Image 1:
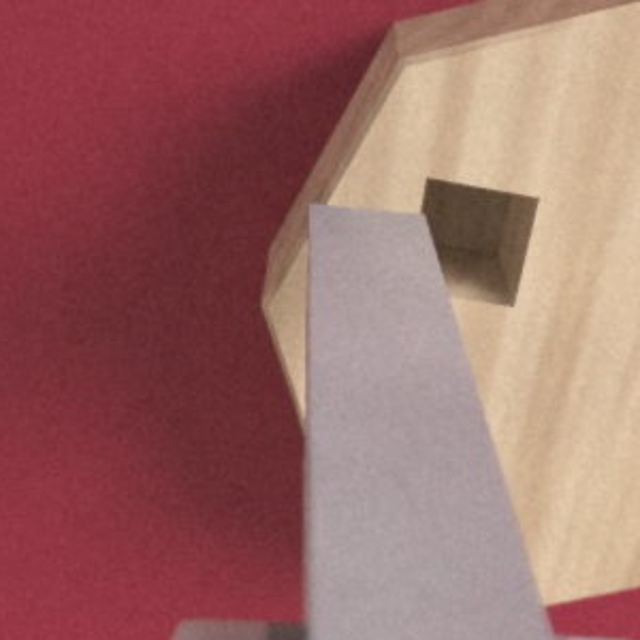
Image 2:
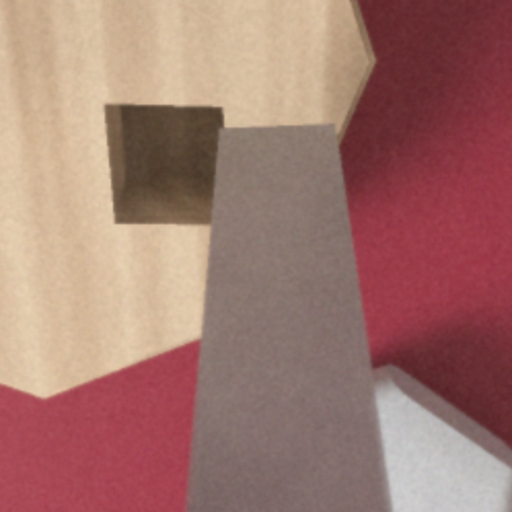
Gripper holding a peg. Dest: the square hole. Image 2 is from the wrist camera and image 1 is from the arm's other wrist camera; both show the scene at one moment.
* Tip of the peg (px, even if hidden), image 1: [363, 264]
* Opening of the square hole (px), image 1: [472, 245]
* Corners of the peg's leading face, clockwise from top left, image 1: [315, 208], [417, 218], [408, 317], [310, 309]
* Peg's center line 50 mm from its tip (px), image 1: [391, 480]
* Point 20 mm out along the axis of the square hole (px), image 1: [488, 314]
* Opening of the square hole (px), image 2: [167, 166]
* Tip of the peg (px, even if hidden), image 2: [280, 182]
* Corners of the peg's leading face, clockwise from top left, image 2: [225, 131], [329, 127], [332, 229], [235, 233]
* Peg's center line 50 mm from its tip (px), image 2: [289, 435]
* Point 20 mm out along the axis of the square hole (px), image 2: [158, 227]
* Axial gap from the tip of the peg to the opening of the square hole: 9 mm
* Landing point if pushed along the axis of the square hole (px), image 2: [278, 158]
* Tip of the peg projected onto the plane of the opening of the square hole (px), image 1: [362, 236]
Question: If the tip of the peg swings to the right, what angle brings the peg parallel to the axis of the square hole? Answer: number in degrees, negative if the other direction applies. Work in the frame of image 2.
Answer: -1
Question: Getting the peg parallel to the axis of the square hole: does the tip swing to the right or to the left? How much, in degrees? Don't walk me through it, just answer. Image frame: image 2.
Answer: Left, 1°
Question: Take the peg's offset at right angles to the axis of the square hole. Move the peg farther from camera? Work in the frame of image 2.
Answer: Yes
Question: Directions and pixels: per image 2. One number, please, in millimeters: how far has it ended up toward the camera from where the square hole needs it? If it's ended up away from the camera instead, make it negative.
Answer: +2 mm
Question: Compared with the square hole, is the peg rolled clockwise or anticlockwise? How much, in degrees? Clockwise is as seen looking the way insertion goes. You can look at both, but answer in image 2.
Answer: Anticlockwise, 4°
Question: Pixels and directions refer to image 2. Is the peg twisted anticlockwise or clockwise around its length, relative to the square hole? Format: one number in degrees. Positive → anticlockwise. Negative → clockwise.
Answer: 4
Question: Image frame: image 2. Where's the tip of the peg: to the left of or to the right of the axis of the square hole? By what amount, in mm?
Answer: Right, 13 mm
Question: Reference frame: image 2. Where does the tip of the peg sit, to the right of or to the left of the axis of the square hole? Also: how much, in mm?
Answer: Right, 13 mm
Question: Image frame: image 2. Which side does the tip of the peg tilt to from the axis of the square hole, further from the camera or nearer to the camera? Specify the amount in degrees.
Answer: Nearer, 3°
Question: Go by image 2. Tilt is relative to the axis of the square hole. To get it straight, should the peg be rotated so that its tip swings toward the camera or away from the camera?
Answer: Away from the camera
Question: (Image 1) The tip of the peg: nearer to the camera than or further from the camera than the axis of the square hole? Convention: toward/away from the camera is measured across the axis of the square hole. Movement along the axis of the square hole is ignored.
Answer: Nearer
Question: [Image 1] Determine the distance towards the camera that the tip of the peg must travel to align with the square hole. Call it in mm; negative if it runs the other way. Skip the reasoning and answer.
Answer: -3
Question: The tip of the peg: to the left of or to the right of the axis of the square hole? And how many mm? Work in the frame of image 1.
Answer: Left, 12 mm
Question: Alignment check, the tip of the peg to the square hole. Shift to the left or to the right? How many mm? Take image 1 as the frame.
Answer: Right, 12 mm
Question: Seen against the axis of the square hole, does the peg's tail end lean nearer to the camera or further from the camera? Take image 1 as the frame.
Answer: Nearer
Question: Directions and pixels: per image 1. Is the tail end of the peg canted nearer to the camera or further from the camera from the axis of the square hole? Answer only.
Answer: Nearer
